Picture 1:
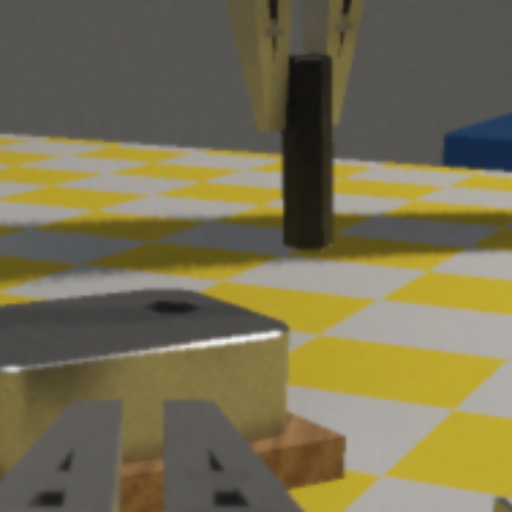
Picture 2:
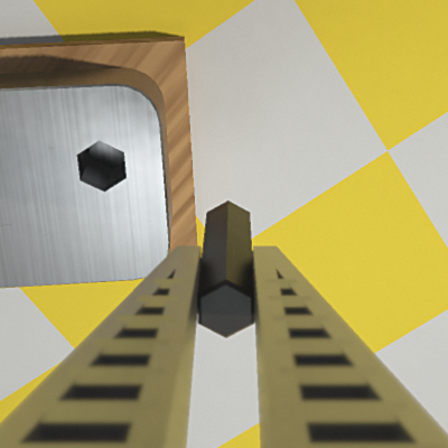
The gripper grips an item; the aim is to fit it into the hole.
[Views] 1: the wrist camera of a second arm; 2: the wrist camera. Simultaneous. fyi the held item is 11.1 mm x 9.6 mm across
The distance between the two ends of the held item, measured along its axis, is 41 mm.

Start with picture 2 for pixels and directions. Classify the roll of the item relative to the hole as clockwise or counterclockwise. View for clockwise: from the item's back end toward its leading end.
clockwise
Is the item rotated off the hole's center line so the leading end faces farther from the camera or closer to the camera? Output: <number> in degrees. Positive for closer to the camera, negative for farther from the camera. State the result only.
-0.4
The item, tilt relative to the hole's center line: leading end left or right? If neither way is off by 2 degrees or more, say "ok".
right
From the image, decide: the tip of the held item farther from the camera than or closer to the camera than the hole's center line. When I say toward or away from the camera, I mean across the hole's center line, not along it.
farther
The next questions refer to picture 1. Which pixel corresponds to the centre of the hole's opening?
(171,307)
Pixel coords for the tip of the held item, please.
(308,246)
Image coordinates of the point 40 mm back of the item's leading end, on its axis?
(305,61)
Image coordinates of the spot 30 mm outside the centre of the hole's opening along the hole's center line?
(174,168)
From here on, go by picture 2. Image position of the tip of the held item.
(228,222)
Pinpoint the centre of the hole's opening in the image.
(101,166)
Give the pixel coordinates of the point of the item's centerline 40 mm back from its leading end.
(226,307)
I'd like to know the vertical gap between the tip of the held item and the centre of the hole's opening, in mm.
12.8 mm
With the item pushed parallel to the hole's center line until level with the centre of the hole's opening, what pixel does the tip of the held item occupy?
(225,203)
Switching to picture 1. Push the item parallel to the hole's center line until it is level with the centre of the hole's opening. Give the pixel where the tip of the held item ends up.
(306,304)
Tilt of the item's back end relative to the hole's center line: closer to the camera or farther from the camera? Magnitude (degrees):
closer, 1.1 degrees
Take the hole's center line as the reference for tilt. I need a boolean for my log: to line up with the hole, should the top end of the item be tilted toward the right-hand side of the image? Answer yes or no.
yes
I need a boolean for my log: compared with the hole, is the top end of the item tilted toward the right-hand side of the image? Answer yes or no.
no
